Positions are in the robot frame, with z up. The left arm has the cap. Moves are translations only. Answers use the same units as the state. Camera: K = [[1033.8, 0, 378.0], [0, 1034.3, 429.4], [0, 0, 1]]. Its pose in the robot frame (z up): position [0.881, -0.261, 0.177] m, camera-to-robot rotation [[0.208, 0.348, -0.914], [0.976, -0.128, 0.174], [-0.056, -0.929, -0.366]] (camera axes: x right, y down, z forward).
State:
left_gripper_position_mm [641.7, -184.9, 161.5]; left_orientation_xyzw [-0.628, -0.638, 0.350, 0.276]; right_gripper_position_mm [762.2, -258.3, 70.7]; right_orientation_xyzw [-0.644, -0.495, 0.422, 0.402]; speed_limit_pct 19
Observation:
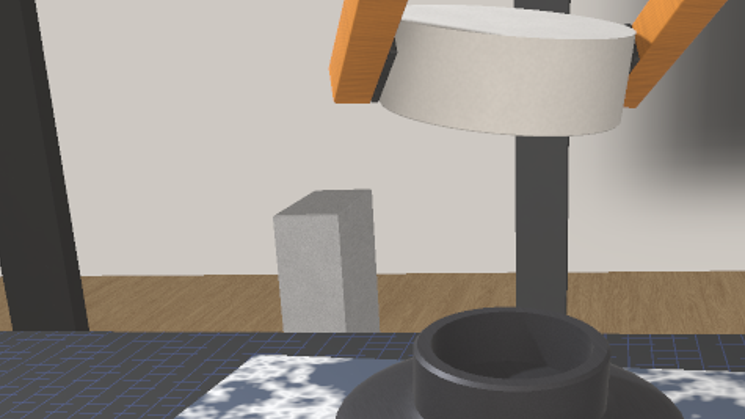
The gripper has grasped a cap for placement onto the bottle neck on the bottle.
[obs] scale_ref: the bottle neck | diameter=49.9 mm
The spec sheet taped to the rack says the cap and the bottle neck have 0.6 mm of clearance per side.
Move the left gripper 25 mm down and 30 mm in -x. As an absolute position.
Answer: [611.7, -184.9, 136.5]

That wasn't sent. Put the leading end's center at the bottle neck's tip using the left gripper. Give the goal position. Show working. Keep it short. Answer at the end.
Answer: Now at [641.7, -184.9, 161.5]
Move by [-7.9, 5.1, -57.7]
x: 641.7 - 7.9 = 633.8
y: -184.9 + 5.1 = -179.8
z: 161.5 - 57.7 = 103.8
Answer: [633.8, -179.8, 103.8]

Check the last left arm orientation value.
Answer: [-0.628, -0.638, 0.350, 0.276]
